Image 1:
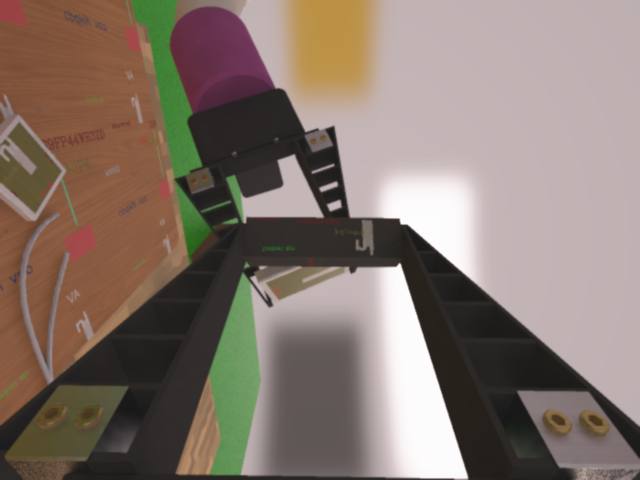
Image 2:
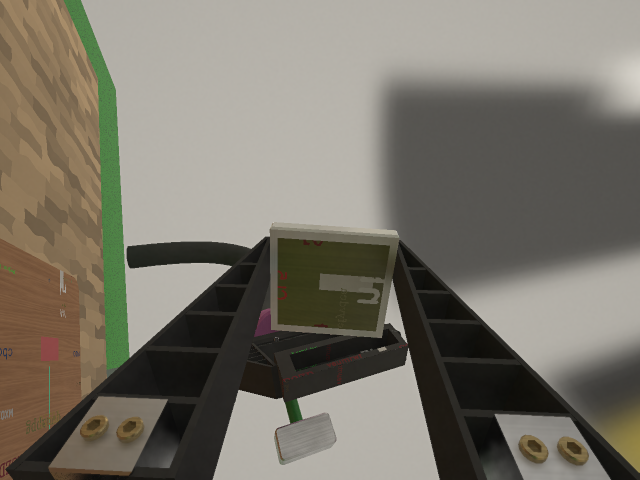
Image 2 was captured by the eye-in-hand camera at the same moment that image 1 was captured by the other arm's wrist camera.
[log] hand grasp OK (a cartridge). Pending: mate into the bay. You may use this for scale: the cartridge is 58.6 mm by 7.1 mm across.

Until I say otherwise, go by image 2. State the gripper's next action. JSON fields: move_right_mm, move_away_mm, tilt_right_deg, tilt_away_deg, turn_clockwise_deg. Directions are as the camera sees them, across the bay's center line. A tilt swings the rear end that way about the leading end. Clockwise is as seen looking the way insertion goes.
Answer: {"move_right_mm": 11.6, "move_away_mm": 5.9, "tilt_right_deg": -1, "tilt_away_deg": -1, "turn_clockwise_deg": -24}
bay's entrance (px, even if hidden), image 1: x=326, y=247
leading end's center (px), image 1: x=303, y=257
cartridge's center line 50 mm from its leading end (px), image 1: x=309, y=279
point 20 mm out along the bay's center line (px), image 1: x=326, y=259
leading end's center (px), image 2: x=326, y=330
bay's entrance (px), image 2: x=346, y=348
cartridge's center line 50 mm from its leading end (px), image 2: x=332, y=248
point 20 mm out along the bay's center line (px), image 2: x=348, y=321
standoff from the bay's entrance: 18 mm
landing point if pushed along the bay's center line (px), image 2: x=325, y=354
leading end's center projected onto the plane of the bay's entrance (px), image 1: x=302, y=247
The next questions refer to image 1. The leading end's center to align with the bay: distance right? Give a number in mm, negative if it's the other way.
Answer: 13
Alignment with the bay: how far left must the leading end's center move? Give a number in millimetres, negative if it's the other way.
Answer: -13
